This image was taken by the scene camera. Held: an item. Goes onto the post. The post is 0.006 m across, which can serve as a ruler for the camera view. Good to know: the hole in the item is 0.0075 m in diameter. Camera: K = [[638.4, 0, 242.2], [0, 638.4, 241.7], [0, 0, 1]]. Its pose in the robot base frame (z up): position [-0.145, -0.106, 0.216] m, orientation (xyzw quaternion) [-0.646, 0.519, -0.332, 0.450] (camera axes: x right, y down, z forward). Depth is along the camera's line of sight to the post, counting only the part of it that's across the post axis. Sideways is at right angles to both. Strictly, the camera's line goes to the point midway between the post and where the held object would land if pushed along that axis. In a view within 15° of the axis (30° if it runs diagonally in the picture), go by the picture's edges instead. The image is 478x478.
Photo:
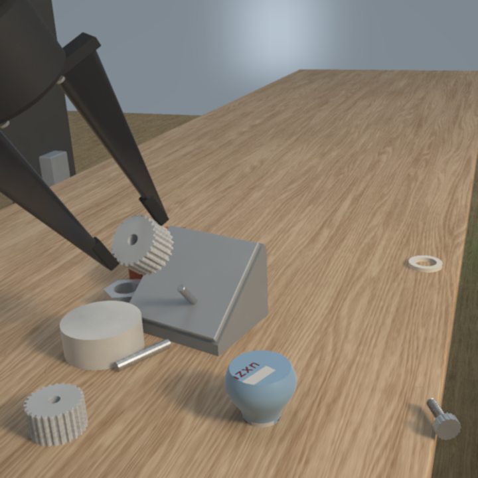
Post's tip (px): (180, 287)
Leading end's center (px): (151, 250)
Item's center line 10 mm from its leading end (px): (142, 244)
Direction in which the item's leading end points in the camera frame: [0.45, 0.34, 0.83]
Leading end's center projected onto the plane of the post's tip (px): (183, 284)
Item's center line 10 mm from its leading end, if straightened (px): (143, 242)

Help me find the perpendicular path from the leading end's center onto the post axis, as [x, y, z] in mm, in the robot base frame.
[-1.9, 1.6, -1.8]

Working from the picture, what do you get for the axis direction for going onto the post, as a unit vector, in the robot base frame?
[0.59, -0.20, -0.78]

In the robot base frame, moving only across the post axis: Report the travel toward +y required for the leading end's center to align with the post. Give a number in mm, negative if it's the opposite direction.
1.6

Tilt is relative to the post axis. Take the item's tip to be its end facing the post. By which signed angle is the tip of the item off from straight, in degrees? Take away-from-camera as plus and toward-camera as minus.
+4.0°

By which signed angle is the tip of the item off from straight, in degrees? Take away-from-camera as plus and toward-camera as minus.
+4.0°

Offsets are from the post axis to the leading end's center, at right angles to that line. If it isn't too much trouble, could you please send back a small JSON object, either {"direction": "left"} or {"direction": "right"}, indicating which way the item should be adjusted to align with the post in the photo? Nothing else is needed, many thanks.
{"direction": "left"}

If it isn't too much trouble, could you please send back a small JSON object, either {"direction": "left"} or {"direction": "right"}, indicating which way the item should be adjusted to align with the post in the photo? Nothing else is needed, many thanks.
{"direction": "left"}
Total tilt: 11.6 degrees
